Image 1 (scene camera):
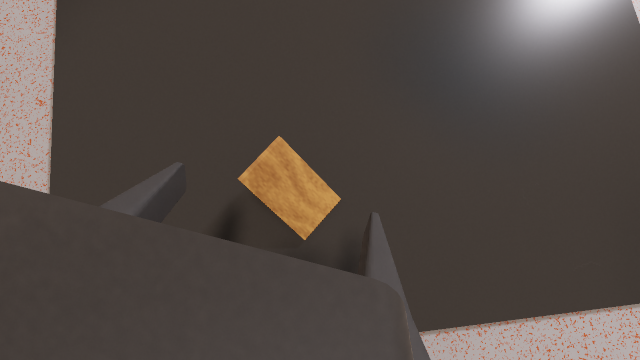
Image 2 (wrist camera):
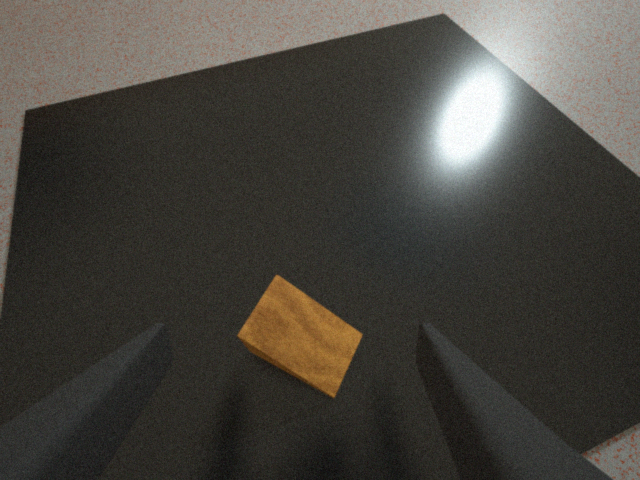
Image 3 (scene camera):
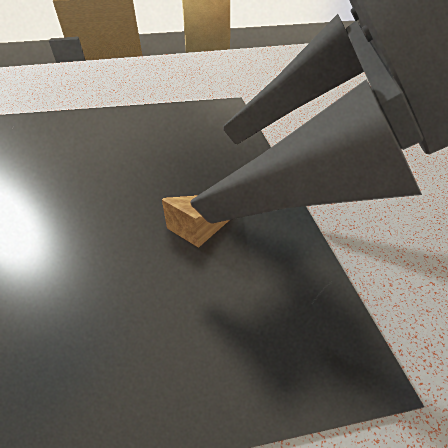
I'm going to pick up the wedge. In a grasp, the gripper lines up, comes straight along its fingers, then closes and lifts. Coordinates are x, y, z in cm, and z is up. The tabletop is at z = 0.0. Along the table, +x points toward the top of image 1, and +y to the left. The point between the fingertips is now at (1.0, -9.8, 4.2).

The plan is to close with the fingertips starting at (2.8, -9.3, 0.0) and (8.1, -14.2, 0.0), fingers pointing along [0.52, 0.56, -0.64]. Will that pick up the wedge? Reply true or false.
false
